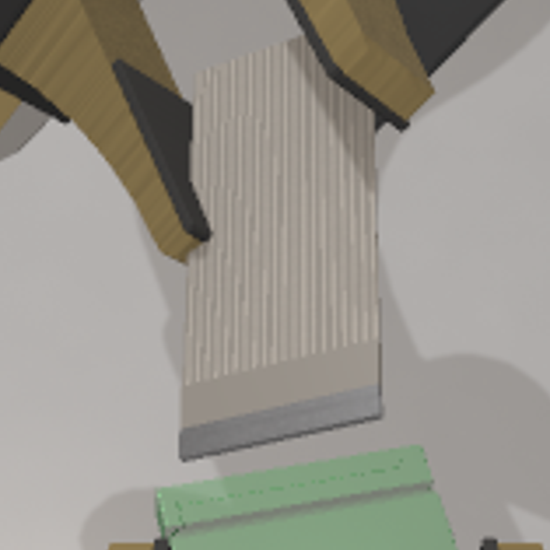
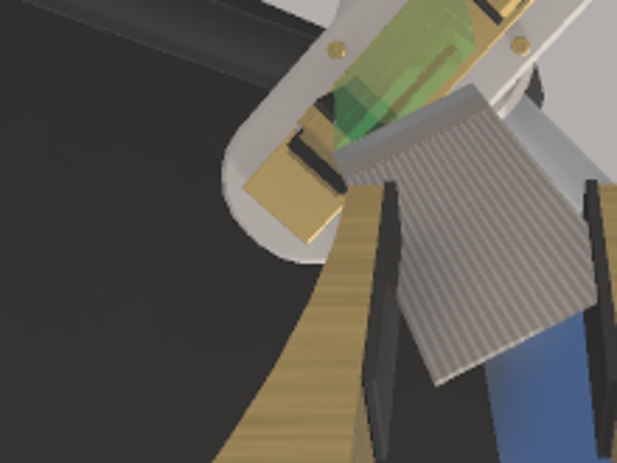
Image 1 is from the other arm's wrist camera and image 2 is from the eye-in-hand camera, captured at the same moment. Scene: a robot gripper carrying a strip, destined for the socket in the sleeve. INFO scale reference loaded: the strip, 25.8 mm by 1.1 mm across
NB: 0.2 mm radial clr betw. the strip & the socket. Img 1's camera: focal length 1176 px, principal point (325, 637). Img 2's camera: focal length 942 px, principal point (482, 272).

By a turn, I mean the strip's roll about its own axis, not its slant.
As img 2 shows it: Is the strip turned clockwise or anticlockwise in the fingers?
anticlockwise
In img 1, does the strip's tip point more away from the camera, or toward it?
toward
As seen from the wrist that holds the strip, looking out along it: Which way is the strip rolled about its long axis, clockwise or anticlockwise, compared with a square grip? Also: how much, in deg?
19.8° anticlockwise
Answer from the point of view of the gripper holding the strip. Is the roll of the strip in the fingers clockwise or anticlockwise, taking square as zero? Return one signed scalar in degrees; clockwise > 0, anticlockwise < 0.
-19.8
